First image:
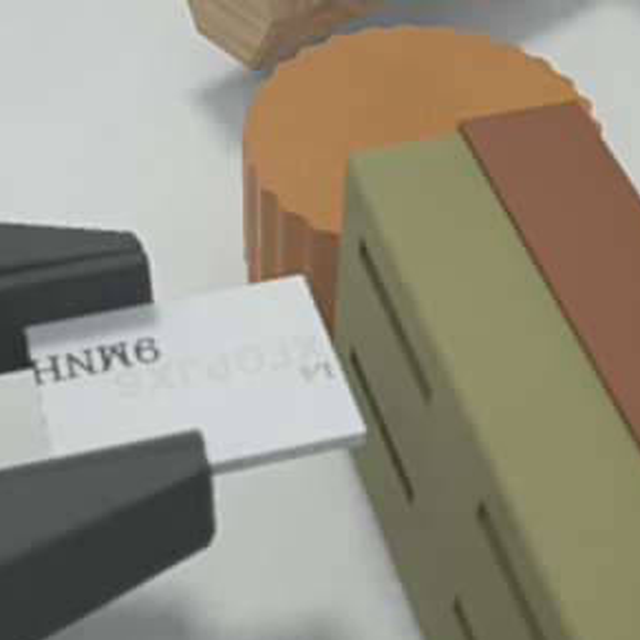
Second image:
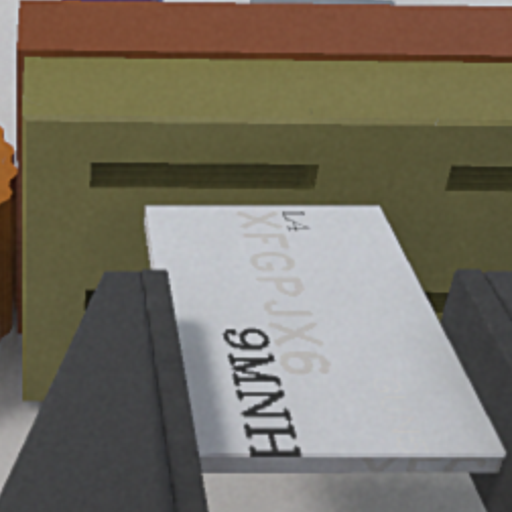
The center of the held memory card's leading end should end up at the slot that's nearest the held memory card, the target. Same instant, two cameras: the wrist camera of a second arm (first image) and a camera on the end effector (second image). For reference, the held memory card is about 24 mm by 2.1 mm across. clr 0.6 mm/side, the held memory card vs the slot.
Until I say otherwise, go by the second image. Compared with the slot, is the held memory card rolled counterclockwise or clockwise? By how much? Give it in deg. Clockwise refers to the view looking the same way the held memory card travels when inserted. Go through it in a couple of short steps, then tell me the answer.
Across its leading end, its midline runs from [144, 213] to [377, 213]
Matched to the slot, that would run from [144, 212] to [377, 214]
So it's rolled about 1° counterclockwise
Answer: Counterclockwise, 1°
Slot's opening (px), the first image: [393, 318]
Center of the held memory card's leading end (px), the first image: [332, 355]
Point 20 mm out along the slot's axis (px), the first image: [221, 352]
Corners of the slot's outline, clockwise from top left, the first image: [360, 233], [431, 389], [428, 410], [358, 255]
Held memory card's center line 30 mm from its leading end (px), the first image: [61, 410]
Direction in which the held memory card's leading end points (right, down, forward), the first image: [0.97, -0.22, 0.13]
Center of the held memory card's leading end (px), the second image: [261, 213]
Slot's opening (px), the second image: [203, 176]
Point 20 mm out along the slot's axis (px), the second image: [233, 294]
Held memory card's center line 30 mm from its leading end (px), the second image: [336, 443]
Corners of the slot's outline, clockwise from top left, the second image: [90, 162], [319, 164], [314, 189], [89, 187]
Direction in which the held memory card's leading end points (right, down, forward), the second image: [-0.01, -0.52, 0.86]
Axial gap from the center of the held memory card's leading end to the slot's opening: 8.6 mm
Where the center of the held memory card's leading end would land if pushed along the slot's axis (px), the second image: [246, 168]
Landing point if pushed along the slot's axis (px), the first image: [407, 340]
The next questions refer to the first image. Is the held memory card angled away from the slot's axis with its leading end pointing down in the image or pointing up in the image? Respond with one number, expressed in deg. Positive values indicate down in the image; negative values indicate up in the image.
0
